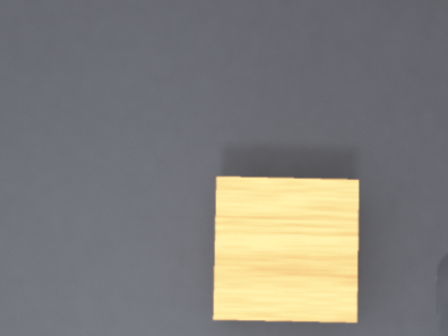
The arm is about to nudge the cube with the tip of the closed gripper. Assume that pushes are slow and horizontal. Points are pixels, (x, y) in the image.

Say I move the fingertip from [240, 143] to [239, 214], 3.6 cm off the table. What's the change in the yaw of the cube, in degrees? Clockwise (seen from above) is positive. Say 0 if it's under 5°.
-24
